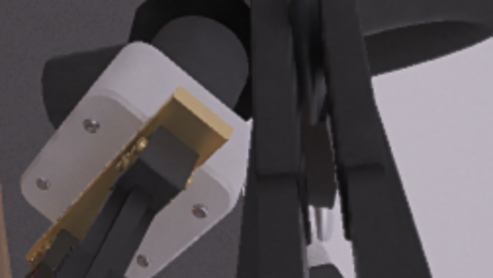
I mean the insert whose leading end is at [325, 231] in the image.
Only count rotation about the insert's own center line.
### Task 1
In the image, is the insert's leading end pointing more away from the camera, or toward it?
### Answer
Away
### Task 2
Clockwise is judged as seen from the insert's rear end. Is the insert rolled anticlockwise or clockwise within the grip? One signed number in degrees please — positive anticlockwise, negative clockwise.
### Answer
-17
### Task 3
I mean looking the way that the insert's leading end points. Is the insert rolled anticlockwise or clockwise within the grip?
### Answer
Clockwise
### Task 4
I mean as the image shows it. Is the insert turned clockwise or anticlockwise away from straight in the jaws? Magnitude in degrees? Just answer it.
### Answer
Clockwise, 17°
